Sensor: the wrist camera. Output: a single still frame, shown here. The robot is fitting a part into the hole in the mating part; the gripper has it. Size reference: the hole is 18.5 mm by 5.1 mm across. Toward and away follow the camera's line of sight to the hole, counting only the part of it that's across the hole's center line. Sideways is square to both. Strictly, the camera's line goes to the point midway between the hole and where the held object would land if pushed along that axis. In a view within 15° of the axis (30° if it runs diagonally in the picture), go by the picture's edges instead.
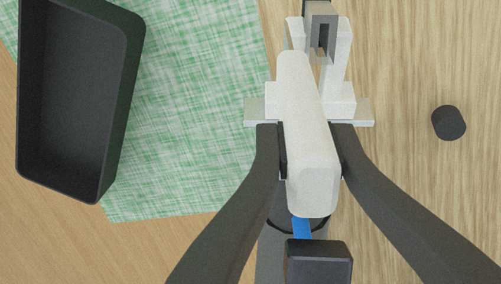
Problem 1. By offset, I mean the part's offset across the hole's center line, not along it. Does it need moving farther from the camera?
Yes.
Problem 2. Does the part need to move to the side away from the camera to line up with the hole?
Yes
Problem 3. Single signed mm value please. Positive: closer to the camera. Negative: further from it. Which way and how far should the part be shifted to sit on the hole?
-12.5
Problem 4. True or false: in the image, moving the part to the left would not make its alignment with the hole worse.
False
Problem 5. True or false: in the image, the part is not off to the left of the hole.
False
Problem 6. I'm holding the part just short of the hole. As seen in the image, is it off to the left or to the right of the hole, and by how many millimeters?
To the left, 18.0 mm
